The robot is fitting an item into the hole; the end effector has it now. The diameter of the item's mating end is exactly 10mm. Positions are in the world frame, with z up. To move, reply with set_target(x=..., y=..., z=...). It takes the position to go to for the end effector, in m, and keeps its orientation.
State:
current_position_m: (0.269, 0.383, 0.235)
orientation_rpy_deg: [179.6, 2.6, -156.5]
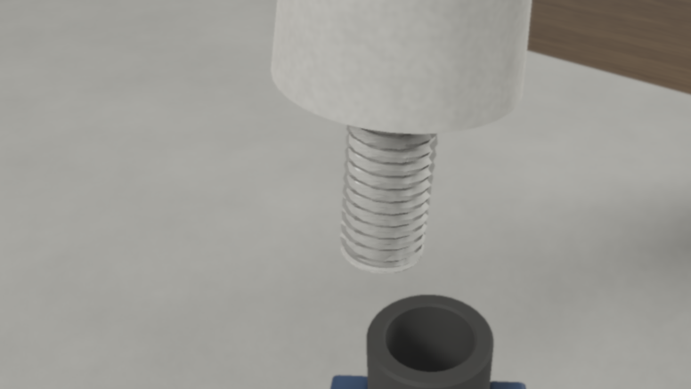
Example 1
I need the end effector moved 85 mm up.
set_target(x=0.269, y=0.383, z=0.320)
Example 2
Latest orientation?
[179.6, 2.6, -156.5]
